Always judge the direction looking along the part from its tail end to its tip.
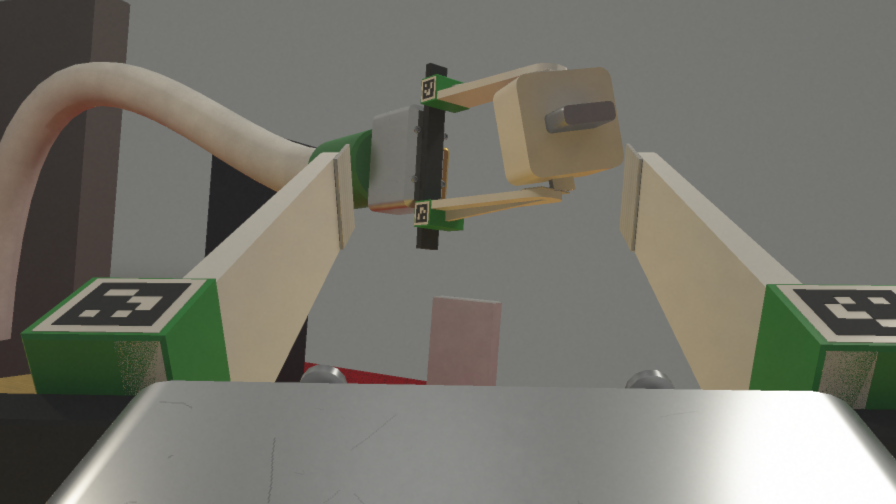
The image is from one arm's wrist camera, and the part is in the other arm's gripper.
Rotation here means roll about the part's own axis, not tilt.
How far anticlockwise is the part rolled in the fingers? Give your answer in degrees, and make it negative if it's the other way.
-13.3
